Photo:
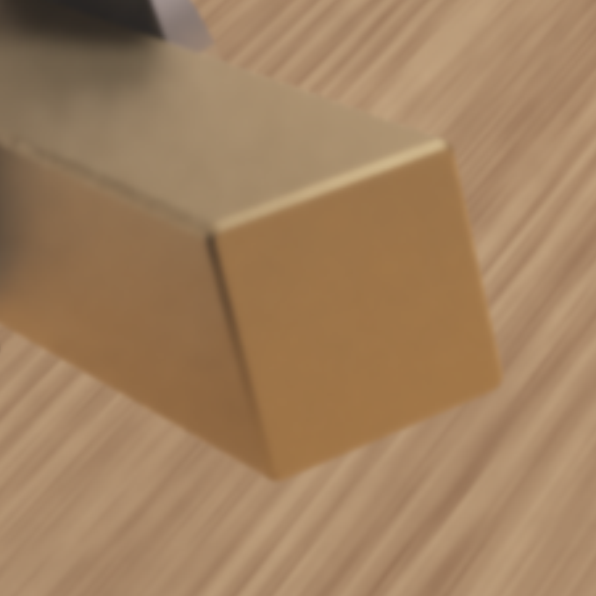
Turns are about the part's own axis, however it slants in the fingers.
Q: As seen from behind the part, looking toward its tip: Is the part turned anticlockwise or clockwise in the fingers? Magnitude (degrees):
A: 14 degrees anticlockwise
